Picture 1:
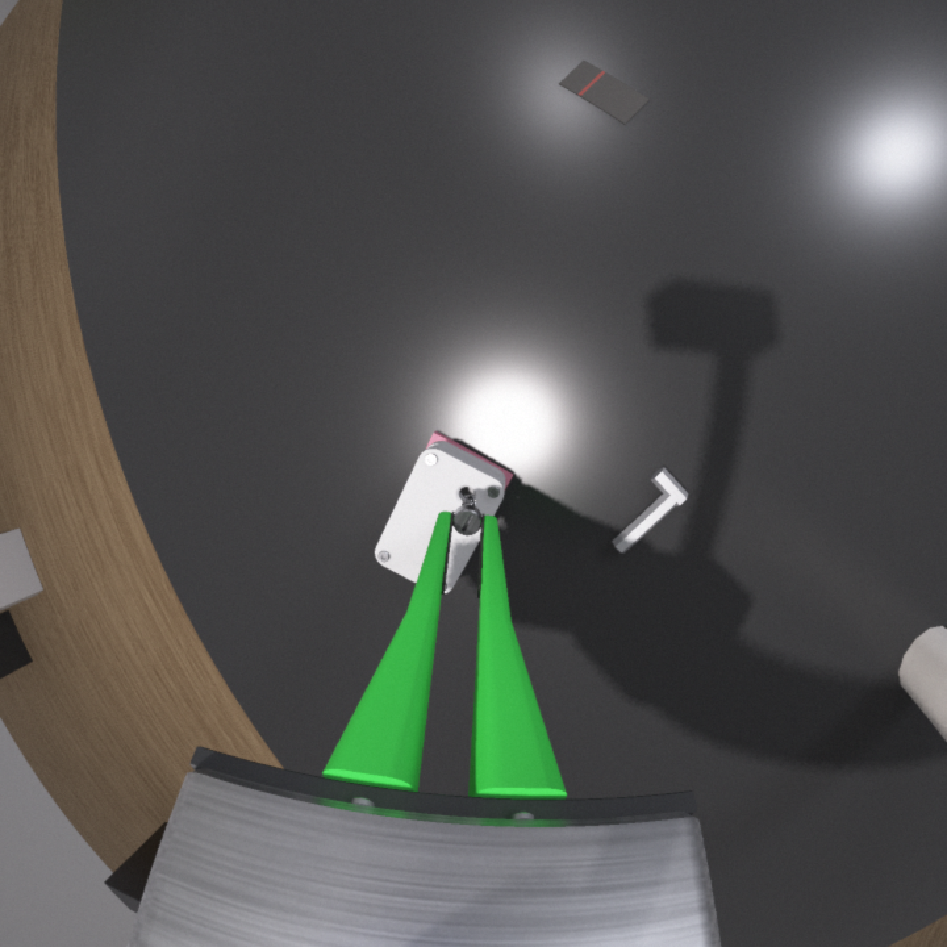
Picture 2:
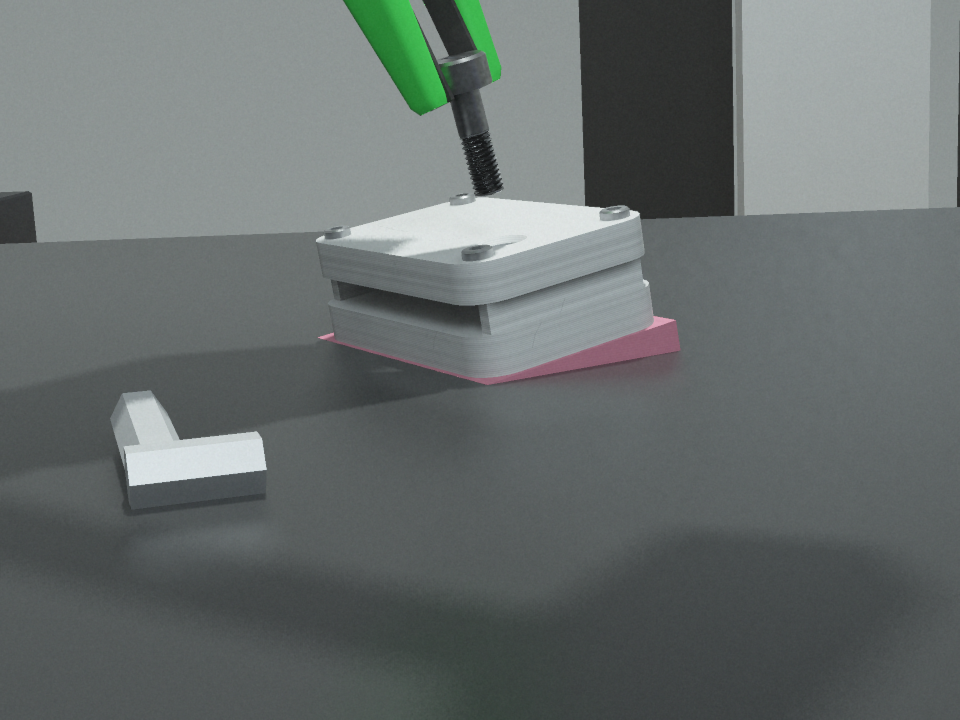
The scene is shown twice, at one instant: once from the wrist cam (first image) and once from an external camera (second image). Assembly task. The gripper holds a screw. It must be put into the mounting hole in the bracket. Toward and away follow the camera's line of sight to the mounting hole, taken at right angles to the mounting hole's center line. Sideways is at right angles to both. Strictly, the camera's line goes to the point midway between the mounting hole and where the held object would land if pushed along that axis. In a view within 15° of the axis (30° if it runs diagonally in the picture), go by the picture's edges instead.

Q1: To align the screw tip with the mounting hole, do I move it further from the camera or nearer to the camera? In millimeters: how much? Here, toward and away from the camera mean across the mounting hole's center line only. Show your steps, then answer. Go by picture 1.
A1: Picture 1: tip at (469, 500), mounting hole at (466, 494)
Picture 2: tip at (489, 192), mounting hole at (501, 240)
Let g be the gap along the axis, d the offset away from picture 1's camera, and s the offset to the right in picture 1
s ≈ 2.2 mm
In picture 1 it looks 1.6 mm out along the axis: 0.31 g + 0.95 d - 0.02 s = 1.6
In picture 2 it looks 9.4 mm out along the axis: 0.98 g + 0.15 d - 0.12 s = 9.4
Solving: g = 10.1 mm, d = -1.6 mm
=> 1.6 mm further
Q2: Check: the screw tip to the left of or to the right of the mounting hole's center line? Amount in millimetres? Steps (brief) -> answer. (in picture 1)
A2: Tip at (469, 500), mounting hole at (466, 494)
Gap along the axis ≈ 10.0 mm
Pushed straight in, it lands at (471, 493)
Its miss has a component of 4.8 px to the right
Scale that way ≈ 2.15 px/mm
Offset = 4.8 / 2.15 = 2.2 mm
=> 2.2 mm right
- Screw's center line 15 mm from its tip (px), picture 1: (468, 512)
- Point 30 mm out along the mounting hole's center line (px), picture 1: (457, 515)
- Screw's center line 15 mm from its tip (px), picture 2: (469, 115)
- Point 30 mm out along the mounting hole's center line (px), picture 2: (476, 84)
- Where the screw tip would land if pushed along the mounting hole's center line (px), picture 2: (498, 244)
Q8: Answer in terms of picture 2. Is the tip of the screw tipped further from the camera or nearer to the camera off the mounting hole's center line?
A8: Further
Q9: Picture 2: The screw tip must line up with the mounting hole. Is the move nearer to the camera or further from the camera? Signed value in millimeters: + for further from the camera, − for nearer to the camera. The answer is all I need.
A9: 2.5
